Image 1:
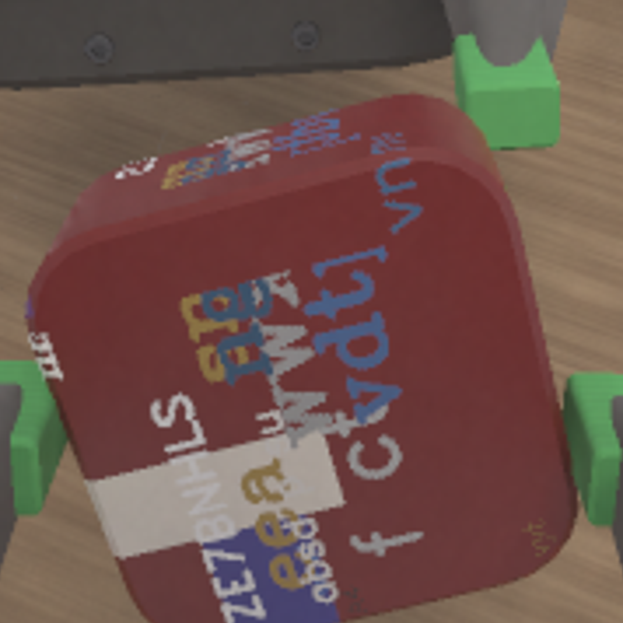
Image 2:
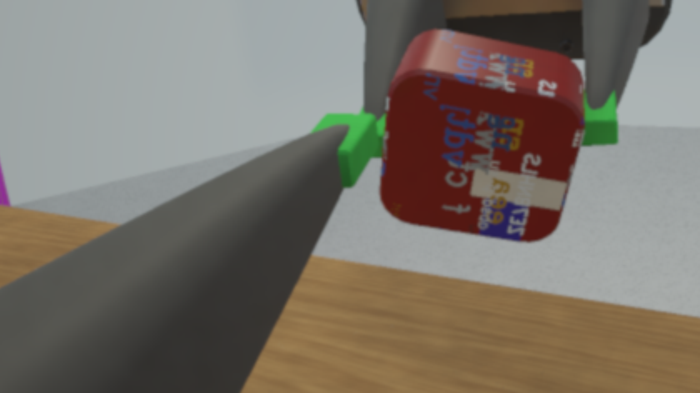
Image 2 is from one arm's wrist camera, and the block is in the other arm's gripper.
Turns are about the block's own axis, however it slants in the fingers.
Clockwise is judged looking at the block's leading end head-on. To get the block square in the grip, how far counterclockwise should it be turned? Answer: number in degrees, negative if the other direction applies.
16

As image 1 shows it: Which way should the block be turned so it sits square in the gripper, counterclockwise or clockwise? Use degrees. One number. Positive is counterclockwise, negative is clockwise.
-16

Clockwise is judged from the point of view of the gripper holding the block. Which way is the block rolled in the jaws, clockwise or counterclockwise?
Counterclockwise

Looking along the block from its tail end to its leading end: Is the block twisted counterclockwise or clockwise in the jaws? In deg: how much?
Counterclockwise, 16°
